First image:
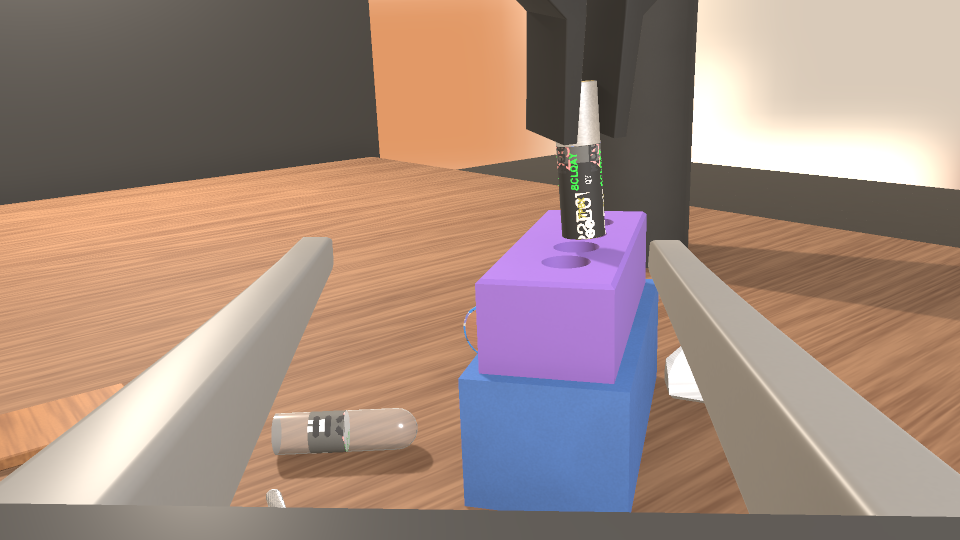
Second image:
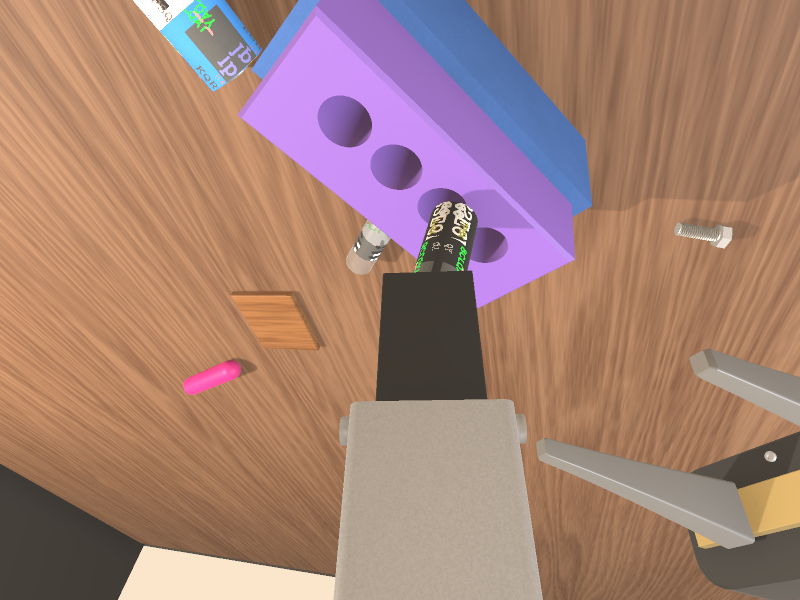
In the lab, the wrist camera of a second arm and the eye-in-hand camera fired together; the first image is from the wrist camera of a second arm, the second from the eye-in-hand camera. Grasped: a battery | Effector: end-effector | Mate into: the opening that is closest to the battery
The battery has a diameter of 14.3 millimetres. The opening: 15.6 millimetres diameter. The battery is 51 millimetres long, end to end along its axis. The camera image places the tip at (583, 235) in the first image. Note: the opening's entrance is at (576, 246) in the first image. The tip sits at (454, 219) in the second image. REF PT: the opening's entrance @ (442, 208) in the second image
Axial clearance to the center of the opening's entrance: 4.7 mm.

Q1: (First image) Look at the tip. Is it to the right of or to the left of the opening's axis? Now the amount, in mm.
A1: Right, 3 mm
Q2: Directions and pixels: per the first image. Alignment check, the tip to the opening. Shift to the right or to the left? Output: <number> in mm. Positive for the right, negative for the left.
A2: -3
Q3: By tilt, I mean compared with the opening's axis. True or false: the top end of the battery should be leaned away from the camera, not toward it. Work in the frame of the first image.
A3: False
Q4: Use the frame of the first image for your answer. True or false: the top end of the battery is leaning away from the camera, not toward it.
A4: True
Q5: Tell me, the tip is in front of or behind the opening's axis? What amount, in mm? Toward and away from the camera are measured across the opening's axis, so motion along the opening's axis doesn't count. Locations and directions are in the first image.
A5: In front, 3 mm
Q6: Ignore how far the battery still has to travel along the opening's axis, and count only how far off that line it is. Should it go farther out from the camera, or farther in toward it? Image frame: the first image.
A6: Farther out from the camera, 3 mm.
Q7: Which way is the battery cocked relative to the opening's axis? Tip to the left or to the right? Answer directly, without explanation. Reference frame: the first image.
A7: Right
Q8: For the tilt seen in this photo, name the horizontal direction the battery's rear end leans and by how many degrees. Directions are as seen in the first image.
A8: Left, 3°
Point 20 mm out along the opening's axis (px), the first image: (575, 188)
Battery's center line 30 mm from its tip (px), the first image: (578, 145)
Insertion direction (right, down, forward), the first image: [0.04, 0.96, 0.27]
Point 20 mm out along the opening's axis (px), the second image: (433, 253)
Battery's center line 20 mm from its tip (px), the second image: (441, 266)
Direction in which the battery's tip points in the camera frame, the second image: [0.25, -0.75, 0.61]
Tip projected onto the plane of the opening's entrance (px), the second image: (456, 209)
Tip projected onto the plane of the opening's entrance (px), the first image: (583, 249)
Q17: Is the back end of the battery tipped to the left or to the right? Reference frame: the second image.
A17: left
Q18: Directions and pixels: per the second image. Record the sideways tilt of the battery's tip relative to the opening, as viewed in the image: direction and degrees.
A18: Right, 3°
